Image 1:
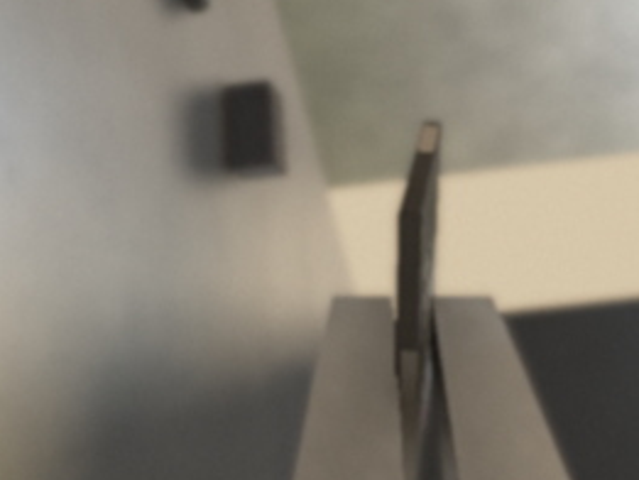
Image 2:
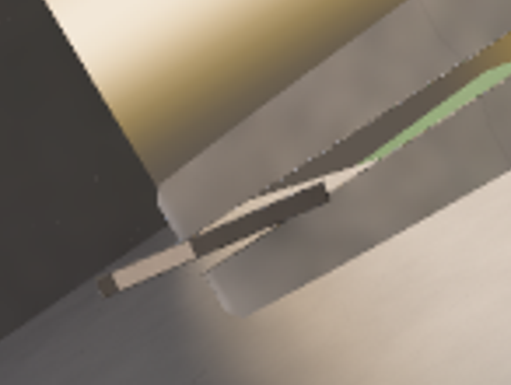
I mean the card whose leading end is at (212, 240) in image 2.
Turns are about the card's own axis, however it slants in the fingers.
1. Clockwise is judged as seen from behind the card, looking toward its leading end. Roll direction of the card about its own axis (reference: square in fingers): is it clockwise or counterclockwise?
Counterclockwise
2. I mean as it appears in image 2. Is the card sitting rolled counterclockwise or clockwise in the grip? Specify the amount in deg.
Clockwise, 9 degrees
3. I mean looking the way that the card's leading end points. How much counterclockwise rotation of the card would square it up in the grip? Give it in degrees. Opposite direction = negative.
-9
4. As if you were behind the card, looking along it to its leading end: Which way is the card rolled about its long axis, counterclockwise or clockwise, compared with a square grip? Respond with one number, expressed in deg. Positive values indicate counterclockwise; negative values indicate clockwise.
9
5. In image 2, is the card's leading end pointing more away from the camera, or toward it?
Toward
